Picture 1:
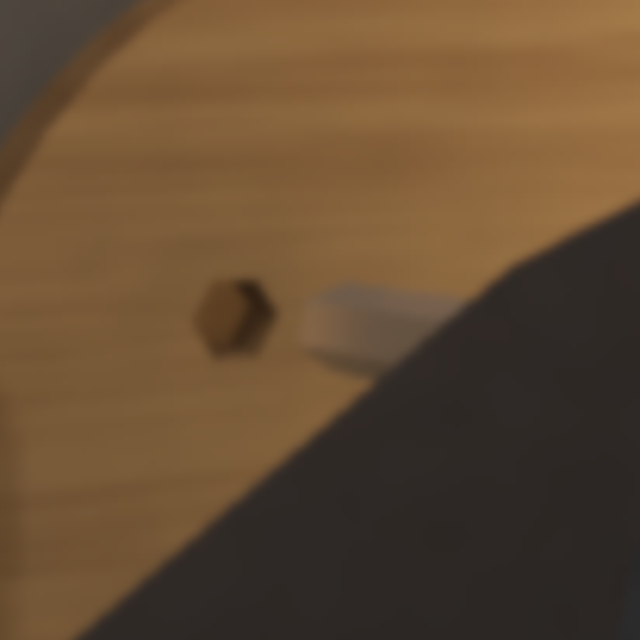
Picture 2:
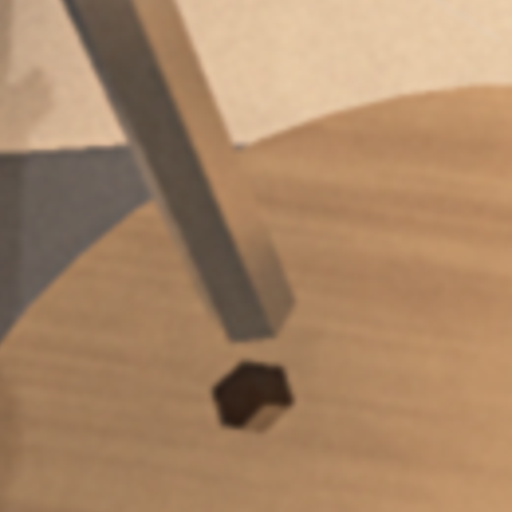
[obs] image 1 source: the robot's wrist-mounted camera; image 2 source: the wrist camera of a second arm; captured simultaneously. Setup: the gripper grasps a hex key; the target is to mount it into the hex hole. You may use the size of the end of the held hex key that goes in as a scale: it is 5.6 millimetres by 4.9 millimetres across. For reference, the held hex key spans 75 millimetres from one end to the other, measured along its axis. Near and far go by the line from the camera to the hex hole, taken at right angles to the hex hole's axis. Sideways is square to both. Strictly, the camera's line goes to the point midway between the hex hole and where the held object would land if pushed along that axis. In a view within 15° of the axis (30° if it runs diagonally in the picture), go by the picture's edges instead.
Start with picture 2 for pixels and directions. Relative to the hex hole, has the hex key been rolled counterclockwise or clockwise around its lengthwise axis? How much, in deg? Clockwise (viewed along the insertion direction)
counterclockwise, 19°
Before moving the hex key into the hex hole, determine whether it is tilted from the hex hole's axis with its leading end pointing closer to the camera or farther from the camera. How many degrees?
closer, 2°
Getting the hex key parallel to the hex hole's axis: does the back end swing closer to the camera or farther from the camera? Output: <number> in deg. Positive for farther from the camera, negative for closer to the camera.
-2
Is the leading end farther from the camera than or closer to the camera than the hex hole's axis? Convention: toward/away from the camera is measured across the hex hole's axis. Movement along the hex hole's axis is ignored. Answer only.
closer
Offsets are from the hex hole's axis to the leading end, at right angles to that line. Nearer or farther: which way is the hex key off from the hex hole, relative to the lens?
Nearer
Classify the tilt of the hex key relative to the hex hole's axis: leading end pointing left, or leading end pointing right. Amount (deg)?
left, 2°
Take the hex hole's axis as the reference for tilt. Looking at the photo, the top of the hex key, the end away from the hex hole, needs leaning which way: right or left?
left
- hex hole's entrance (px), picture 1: (235, 318)
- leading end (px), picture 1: (337, 327)
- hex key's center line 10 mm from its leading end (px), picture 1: (394, 336)
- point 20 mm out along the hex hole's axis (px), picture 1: (335, 354)
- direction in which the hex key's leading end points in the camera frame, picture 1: [-0.46, 0.01, 0.89]
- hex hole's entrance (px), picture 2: (252, 396)
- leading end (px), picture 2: (252, 310)
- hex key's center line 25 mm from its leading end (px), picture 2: (146, 65)
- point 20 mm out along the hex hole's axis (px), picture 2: (167, 244)
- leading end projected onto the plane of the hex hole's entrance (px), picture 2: (297, 396)
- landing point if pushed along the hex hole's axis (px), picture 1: (279, 307)
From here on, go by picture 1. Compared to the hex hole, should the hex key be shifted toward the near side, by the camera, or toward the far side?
Toward the near side, 2.6 mm.
